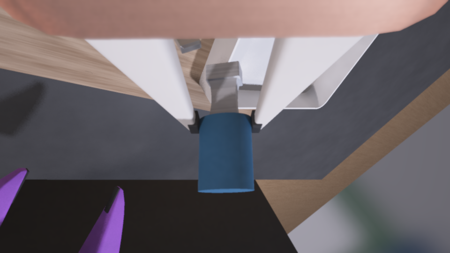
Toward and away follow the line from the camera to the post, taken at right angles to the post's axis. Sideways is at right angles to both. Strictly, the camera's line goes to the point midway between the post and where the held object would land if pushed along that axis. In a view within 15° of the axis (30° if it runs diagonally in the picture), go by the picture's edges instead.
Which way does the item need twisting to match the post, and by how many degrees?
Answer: Clockwise, 14.3°

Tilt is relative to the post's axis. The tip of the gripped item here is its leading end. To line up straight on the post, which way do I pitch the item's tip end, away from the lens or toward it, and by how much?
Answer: Away from the lens, 11.1°

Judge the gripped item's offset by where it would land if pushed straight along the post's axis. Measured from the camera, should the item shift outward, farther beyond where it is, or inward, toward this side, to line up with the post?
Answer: Inward

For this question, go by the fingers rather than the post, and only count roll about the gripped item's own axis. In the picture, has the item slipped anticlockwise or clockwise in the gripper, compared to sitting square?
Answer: anticlockwise

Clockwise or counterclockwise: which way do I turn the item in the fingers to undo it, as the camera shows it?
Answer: clockwise

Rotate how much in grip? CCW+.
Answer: -12.3°

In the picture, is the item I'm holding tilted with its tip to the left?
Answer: No

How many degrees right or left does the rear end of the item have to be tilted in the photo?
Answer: 29.6° right.

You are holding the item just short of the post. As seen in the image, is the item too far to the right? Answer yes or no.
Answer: Yes

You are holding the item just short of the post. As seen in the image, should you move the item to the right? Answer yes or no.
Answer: No

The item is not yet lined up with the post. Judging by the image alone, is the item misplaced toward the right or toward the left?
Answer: Toward the right
